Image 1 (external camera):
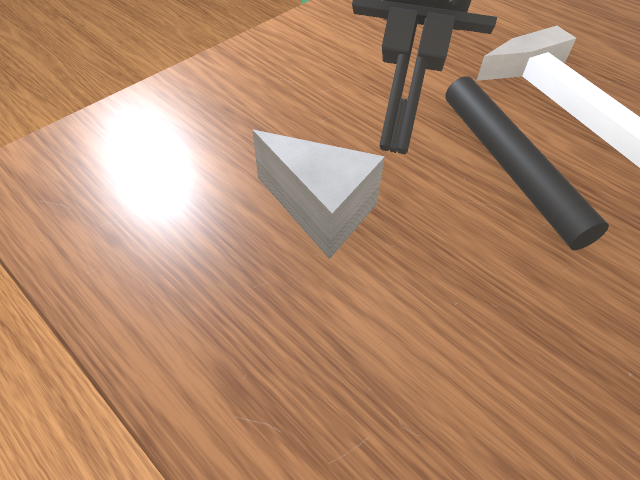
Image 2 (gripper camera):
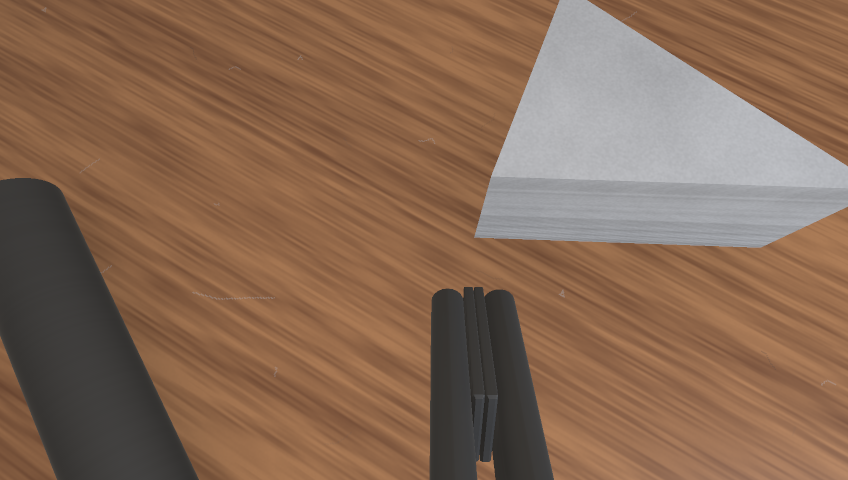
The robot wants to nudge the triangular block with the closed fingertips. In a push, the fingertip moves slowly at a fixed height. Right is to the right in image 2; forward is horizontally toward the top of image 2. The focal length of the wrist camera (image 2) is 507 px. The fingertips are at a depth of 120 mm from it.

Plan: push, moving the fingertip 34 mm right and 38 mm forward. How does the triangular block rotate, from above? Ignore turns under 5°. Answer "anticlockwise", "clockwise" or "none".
clockwise

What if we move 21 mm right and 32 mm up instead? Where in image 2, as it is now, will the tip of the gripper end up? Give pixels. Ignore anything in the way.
(604, 286)

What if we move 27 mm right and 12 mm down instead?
(569, 324)

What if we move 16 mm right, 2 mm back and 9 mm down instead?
(529, 329)

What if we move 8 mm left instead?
(436, 316)

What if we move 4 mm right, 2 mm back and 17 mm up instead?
(498, 311)

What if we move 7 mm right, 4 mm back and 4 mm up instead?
(502, 332)
